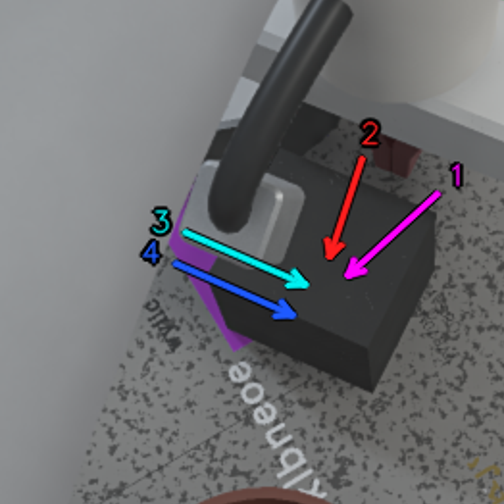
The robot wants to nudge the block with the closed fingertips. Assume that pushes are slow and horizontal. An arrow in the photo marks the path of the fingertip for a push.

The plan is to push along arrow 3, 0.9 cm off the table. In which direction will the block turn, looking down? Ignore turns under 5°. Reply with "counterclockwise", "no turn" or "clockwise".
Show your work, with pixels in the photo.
The push goes from (185, 232) to (304, 284).
In the photo, it goes mostly right.
The center of mass is at (327, 272). Projected to the push's height, it's at (330, 291).
The push's line passes through the center of mass.
Pushing right, through the center of mass, slides it with almost no turn.
Answer: no turn
